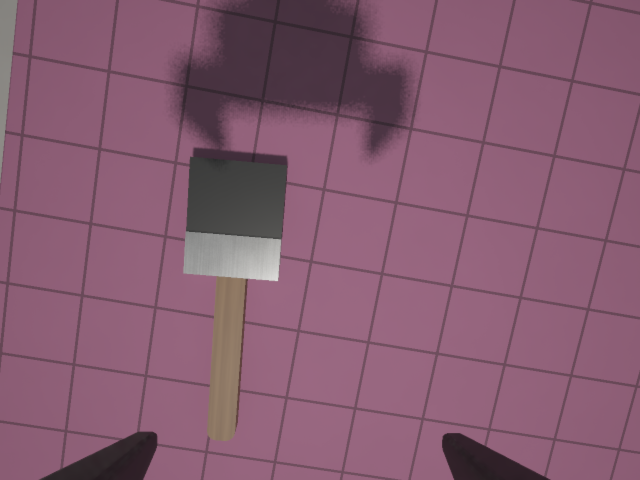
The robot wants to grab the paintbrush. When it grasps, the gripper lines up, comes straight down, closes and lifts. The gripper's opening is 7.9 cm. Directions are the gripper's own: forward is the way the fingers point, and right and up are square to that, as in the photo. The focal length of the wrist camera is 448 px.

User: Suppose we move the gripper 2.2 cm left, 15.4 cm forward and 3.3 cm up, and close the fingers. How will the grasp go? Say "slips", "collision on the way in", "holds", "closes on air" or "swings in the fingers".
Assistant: closes on air
